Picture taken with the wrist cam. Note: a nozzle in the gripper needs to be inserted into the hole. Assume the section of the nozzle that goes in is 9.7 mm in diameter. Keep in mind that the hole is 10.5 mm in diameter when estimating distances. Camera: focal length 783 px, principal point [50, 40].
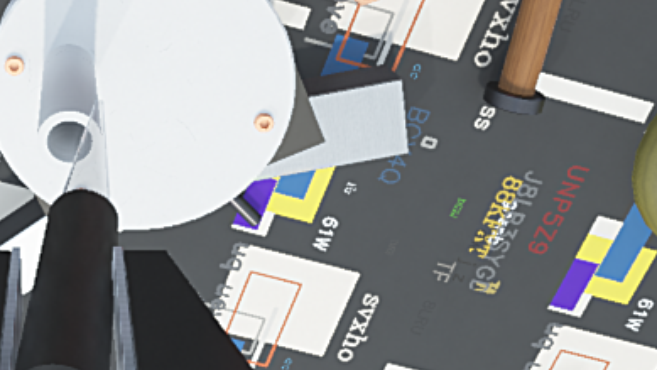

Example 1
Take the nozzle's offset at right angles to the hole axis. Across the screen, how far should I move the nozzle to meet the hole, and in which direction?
7.2 mm to the left
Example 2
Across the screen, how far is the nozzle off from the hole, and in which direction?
7.2 mm to the right
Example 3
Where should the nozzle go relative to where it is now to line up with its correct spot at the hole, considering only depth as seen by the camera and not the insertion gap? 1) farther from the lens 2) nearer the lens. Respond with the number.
1
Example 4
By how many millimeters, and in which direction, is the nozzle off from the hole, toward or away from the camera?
9.7 mm toward the camera
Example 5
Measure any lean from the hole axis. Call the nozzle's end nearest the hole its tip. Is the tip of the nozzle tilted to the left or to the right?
The tip is tilted to the right.
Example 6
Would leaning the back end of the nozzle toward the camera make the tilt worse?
No
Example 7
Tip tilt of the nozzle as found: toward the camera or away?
As found, the tip is tilted 3° toward the camera.
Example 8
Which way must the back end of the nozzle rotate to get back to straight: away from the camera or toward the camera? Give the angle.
Toward the camera, 3°
